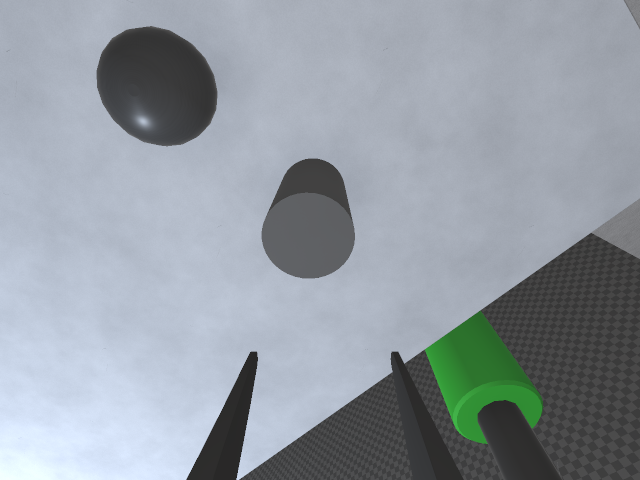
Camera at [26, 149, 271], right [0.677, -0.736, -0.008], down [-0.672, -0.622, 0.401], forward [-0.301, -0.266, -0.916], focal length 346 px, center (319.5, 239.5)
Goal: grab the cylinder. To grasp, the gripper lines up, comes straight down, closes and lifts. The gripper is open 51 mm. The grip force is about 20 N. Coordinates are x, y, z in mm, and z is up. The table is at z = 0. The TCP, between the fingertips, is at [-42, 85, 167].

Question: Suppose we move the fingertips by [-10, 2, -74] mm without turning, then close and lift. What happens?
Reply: It slips out as the fingers close.
